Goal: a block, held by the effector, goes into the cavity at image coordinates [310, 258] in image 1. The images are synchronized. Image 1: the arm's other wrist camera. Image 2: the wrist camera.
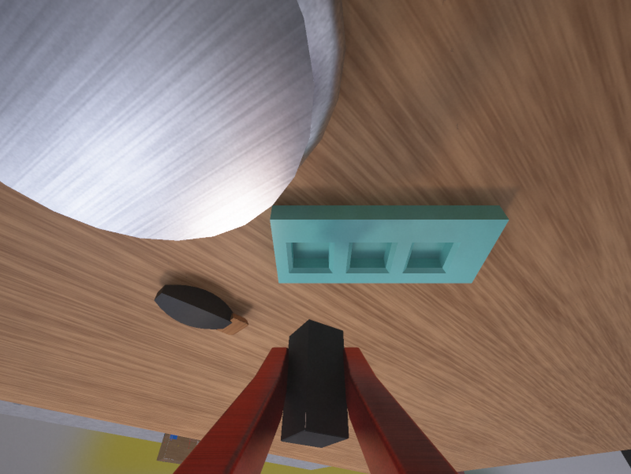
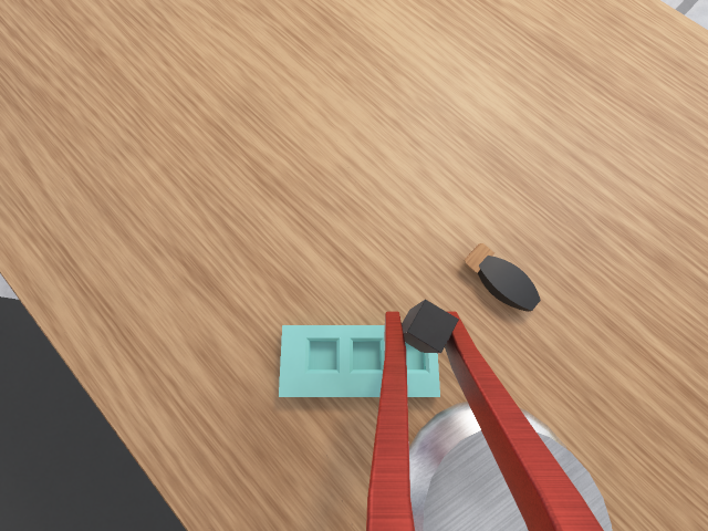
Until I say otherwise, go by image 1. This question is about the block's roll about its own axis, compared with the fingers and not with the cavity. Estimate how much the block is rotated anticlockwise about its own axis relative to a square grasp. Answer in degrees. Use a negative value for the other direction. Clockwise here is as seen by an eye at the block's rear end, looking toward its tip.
-32
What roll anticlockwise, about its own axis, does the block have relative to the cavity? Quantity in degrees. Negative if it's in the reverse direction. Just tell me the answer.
-32
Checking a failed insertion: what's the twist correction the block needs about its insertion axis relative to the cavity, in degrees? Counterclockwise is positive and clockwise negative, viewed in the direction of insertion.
32°
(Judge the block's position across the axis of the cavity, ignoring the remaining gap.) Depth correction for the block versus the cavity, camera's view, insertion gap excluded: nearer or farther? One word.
nearer
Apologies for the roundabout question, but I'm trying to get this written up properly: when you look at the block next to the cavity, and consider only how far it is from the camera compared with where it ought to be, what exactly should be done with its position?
Move it closer to the camera
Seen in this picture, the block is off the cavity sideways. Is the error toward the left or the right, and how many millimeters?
Toward the right, 3 mm
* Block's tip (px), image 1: [315, 332]
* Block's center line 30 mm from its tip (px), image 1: [314, 410]
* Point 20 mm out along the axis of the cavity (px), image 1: [310, 294]
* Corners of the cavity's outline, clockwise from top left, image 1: [290, 245], [330, 245], [329, 270], [292, 270]
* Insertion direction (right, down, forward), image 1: [0.00, -0.70, 0.71]
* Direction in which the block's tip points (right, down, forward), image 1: [0.02, -0.70, 0.71]
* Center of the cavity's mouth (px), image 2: [411, 355]
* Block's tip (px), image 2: [415, 330]
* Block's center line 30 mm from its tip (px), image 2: [428, 327]
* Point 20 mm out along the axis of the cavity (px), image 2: [417, 356]
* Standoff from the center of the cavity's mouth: 30 mm
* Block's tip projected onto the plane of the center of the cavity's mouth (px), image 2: [406, 333]
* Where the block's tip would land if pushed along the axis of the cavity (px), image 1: [315, 276]
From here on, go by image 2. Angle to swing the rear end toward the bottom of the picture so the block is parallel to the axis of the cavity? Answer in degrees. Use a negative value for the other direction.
0
